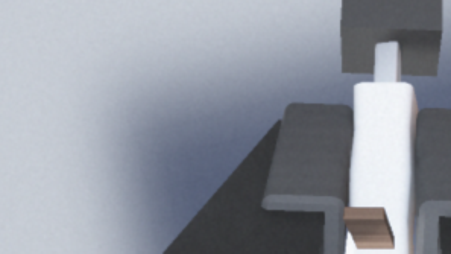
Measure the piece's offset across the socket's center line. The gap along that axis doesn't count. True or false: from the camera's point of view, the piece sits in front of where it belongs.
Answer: True

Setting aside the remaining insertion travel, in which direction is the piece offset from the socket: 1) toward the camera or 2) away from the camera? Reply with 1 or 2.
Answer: 1

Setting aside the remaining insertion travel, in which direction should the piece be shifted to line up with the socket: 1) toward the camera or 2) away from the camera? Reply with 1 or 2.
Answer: 2
